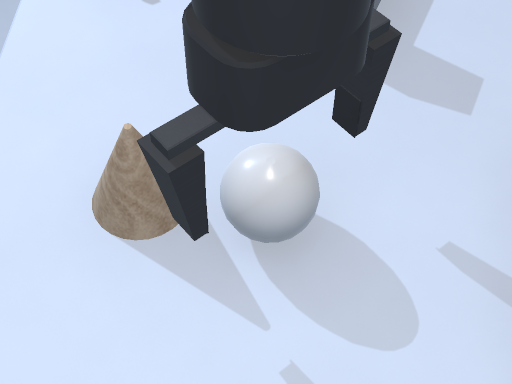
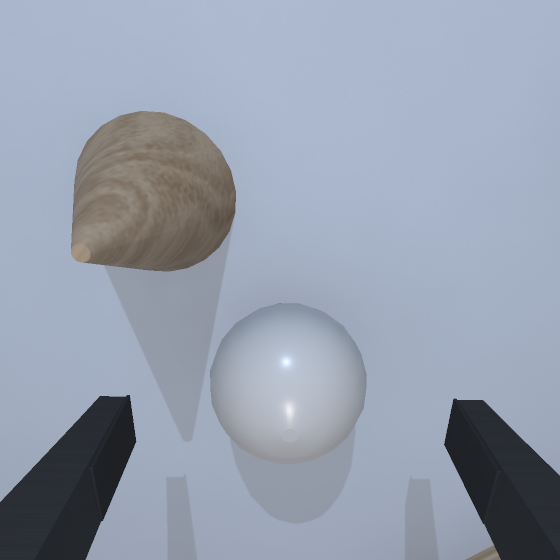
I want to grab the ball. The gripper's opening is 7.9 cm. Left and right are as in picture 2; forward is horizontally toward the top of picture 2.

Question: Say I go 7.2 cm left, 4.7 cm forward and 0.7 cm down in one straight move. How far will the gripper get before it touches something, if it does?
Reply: About 2.8 cm
